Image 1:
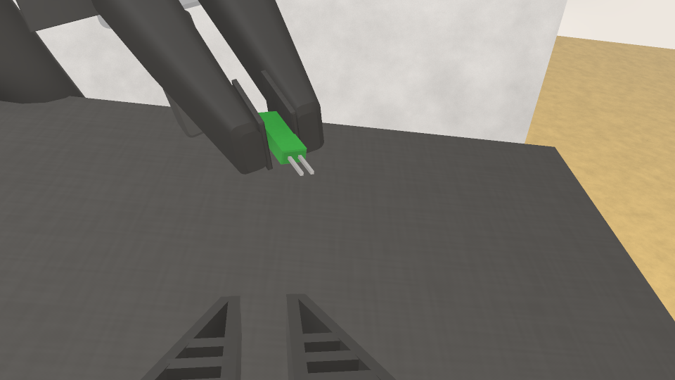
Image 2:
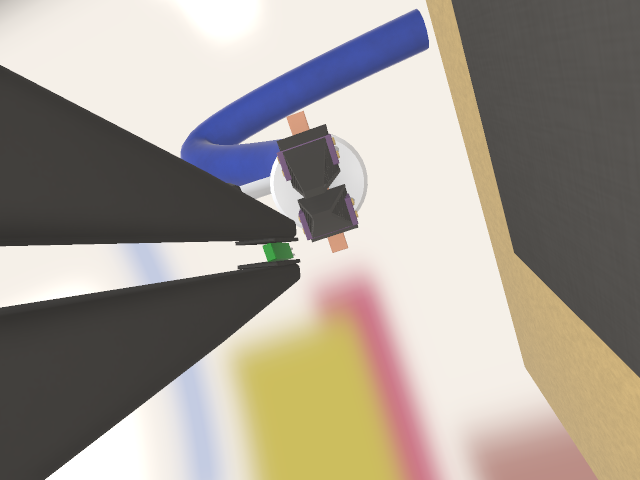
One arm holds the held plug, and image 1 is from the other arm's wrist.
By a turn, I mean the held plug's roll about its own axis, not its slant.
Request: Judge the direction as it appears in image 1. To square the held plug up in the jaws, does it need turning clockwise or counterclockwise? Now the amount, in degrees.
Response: Counterclockwise, 15°

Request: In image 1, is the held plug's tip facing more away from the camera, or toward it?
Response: Toward

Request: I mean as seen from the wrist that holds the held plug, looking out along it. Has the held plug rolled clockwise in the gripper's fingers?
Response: No

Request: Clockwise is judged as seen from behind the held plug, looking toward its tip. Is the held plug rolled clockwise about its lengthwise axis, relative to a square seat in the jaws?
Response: No

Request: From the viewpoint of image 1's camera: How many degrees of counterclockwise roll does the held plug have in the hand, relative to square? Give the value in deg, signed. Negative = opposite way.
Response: -15
